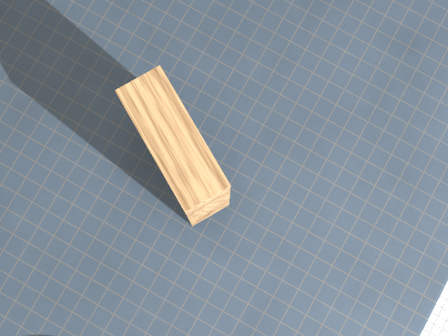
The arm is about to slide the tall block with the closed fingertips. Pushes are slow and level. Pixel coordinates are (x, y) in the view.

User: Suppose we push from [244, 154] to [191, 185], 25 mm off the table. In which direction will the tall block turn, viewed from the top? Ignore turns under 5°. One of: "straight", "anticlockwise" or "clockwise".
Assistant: clockwise
